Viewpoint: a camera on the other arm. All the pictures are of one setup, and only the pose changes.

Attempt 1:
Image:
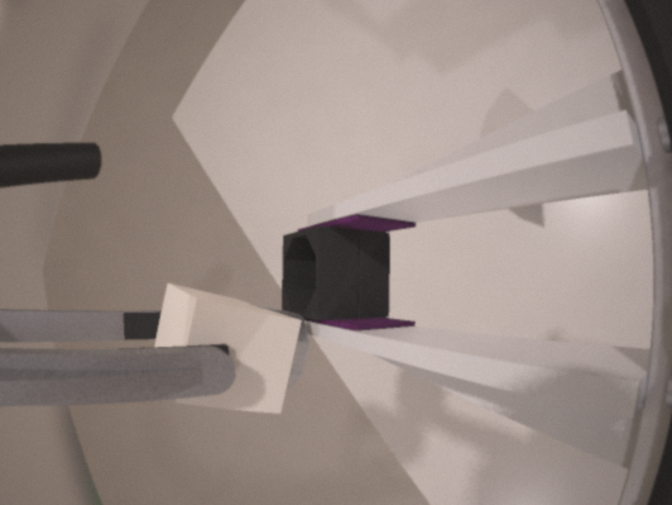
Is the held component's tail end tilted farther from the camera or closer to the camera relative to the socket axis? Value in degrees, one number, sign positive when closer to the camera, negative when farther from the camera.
3.2
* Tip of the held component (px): [289, 350]
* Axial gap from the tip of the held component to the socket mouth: 3.5 mm

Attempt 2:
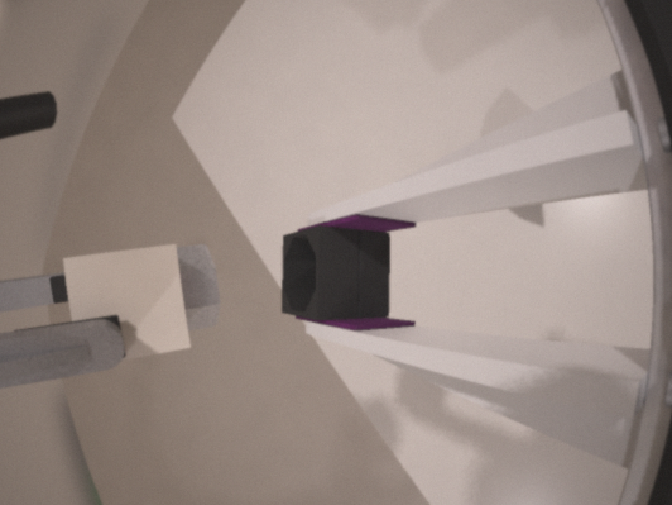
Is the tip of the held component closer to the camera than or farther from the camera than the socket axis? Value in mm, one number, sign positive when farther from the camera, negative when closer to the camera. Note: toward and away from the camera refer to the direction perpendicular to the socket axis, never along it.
2.8
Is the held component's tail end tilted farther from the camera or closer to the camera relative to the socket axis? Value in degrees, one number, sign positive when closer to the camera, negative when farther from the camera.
2.7
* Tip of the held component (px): [208, 284]
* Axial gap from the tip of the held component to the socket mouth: 30.7 mm
